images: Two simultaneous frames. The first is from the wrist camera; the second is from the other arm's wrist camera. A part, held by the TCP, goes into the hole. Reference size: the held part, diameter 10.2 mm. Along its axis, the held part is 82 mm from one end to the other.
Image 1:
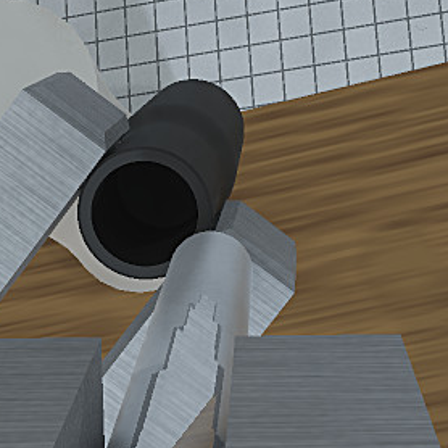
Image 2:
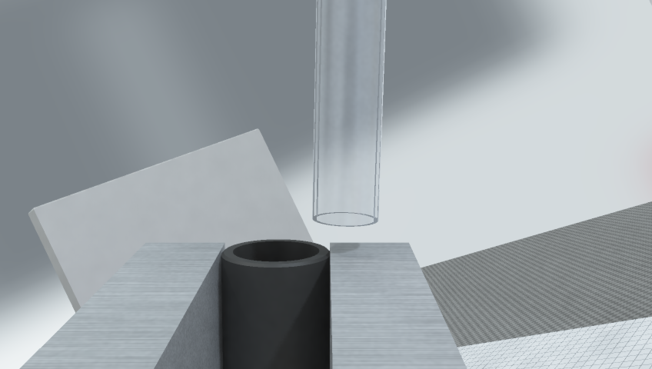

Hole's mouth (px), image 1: (144, 214)
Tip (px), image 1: (211, 272)
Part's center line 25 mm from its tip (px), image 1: (199, 326)
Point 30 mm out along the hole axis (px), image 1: (118, 259)
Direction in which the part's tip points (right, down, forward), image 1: [-0.02, -0.19, 0.98]
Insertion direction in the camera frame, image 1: [-0.03, -0.16, 0.99]
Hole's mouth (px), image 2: (276, 250)
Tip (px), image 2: (345, 219)
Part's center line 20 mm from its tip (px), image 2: (348, 87)
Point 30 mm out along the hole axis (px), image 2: (275, 53)
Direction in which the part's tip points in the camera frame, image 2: [-0.02, 0.99, 0.17]
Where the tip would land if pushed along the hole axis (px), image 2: (345, 250)
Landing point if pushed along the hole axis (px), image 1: (213, 264)

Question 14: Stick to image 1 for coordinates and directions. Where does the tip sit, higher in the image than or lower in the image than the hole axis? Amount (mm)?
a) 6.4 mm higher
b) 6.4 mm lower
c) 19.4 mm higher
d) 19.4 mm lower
b

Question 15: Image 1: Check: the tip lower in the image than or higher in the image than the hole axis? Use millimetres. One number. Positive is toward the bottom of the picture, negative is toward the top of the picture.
6.4

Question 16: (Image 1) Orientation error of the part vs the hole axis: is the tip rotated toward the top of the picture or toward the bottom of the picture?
Up

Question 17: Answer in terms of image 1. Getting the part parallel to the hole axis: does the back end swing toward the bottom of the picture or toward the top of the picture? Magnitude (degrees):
2 degrees up

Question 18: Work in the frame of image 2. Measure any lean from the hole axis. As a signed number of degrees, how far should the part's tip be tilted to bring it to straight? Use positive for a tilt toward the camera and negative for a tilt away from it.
+2°

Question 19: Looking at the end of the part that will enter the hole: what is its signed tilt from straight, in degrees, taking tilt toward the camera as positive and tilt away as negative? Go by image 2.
-2°

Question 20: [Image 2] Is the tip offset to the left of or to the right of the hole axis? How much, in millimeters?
10.7 mm right
